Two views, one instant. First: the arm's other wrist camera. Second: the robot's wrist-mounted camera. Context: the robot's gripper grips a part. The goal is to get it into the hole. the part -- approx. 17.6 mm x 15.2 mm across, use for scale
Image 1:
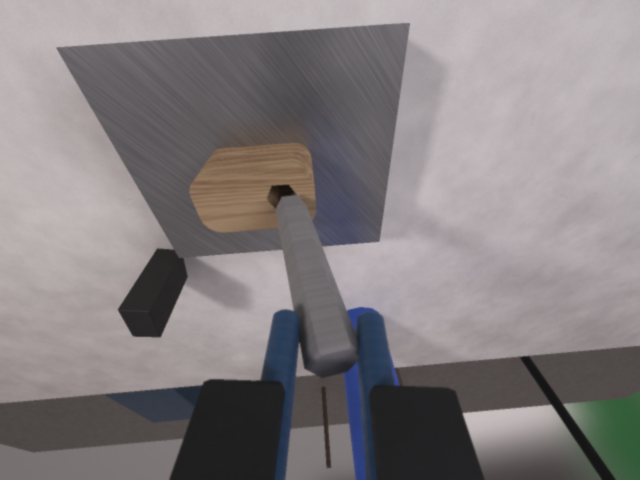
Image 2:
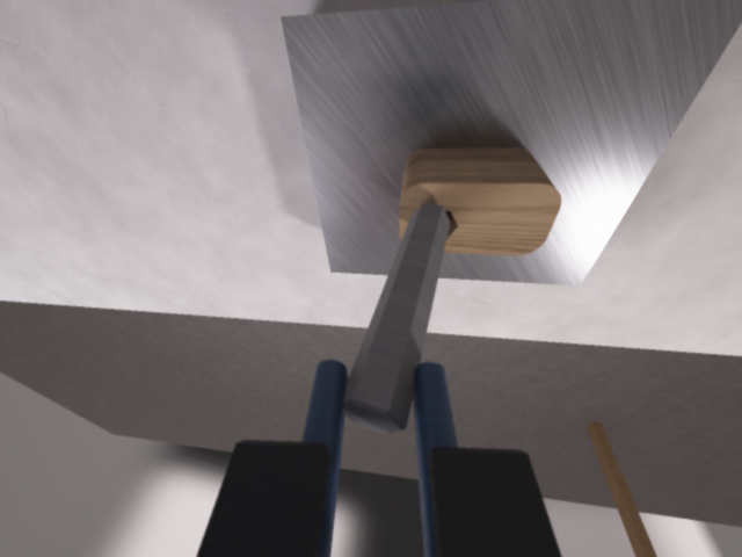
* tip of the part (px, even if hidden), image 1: [290, 207]
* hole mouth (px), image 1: [282, 197]
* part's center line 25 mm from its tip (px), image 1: [298, 232]
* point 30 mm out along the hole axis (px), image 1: [279, 231]
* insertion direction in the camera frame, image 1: [-0.06, -0.65, 0.76]
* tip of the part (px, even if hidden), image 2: [430, 218]
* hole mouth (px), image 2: [438, 225]
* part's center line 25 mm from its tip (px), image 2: [420, 253]
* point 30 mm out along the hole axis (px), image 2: [440, 267]
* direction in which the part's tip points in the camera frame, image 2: [0.30, -0.69, 0.66]
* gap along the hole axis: 2 mm
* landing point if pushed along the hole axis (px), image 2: [430, 215]
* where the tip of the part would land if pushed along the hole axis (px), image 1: [291, 205]
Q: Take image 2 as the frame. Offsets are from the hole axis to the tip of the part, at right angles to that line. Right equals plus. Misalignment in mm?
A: -3 mm
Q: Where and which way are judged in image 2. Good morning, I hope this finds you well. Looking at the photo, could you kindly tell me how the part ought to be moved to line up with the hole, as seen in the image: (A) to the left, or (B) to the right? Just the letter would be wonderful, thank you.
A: B
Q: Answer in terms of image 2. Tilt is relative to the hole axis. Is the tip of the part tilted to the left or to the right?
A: The tip is tilted to the right.
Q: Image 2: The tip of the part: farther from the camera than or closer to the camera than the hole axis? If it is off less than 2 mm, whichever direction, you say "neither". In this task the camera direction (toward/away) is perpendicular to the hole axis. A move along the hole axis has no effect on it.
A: closer
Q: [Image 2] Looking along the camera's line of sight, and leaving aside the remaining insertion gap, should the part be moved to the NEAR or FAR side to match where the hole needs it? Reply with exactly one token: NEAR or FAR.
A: FAR
